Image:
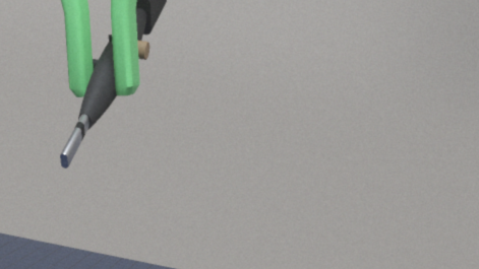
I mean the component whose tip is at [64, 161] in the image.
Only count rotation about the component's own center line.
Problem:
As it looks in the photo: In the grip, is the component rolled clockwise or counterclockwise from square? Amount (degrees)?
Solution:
10.0° clockwise
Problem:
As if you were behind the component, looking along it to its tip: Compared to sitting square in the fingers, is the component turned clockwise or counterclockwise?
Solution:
counterclockwise
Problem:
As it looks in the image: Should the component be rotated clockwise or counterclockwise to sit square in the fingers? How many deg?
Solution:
10.0° counterclockwise
